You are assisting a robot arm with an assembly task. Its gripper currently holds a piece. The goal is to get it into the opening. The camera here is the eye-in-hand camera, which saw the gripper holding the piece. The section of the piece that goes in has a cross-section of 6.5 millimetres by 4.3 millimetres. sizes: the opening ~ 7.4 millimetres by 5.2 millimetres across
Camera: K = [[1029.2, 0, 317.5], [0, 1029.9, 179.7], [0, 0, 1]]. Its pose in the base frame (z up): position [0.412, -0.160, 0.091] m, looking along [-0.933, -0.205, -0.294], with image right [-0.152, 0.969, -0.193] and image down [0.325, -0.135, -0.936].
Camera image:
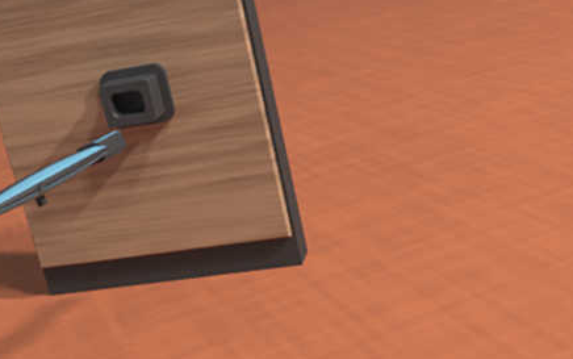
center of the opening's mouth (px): (127, 104)
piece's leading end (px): (114, 142)
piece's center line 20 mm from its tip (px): (55, 174)
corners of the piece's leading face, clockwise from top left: (101, 137), (120, 130), (127, 146), (108, 153)
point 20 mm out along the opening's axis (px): (95, 129)
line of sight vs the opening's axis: 24°
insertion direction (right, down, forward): [0.15, -0.32, 0.93]
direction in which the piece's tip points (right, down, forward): [0.41, -0.35, 0.84]
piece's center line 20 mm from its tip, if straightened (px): (79, 171)
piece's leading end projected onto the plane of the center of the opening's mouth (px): (133, 125)

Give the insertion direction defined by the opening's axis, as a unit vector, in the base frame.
[-1.00, 0.00, 0.00]

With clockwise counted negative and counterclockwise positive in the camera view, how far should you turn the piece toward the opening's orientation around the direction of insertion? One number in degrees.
-13°

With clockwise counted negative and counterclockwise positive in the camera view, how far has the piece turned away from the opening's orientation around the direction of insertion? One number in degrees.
+13°

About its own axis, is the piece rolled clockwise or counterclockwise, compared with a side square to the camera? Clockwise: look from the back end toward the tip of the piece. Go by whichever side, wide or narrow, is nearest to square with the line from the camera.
clockwise

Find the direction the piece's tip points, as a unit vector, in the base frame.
[-0.96, 0.27, 0.00]

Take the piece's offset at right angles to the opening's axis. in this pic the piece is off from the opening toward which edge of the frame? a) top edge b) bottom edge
b

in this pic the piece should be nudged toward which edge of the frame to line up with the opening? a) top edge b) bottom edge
a

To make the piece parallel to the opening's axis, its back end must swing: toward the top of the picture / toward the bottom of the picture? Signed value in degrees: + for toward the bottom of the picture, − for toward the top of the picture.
-3

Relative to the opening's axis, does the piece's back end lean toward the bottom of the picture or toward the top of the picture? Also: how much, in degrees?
3° down

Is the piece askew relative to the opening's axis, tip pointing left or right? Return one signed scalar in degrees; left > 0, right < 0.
-16
